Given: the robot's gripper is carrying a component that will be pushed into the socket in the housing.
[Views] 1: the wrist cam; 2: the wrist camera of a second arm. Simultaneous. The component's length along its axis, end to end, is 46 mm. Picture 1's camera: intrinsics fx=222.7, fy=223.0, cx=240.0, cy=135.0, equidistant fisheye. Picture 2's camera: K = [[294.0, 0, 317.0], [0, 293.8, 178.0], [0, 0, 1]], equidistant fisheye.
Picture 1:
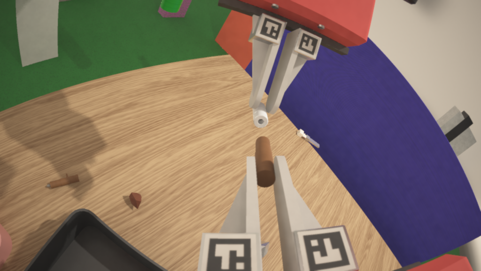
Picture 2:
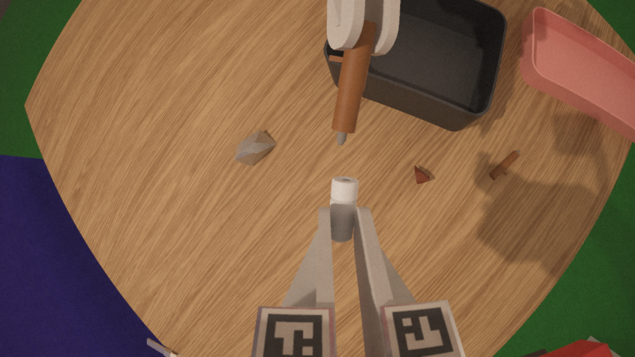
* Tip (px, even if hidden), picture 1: (262, 139)
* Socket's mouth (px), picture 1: (260, 121)
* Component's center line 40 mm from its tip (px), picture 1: (264, 172)
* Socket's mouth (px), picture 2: (345, 179)
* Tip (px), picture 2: (340, 144)
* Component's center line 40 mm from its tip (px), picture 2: (360, 37)
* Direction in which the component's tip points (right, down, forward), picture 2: [-0.16, 0.91, 0.39]
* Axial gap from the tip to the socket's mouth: 1.2 cm
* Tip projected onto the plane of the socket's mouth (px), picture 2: (337, 174)
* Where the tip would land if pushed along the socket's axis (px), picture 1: (261, 130)

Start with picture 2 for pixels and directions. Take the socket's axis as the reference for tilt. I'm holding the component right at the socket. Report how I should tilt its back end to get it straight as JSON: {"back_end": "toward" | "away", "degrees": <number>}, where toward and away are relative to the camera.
{"back_end": "away", "degrees": 7}

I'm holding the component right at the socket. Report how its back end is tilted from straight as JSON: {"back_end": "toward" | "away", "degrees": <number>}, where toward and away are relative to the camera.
{"back_end": "toward", "degrees": 7}

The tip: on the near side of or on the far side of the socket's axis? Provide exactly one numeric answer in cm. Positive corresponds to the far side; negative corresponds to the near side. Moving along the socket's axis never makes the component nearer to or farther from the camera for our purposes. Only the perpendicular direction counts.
0.5

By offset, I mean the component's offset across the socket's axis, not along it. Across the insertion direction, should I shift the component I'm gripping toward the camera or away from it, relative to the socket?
I should shift it toward the camera.

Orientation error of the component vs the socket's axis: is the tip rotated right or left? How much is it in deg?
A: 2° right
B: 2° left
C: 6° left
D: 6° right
C

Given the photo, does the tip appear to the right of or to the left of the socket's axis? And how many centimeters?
Left, 0.3 cm

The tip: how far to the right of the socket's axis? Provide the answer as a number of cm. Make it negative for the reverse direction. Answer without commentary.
-0.3
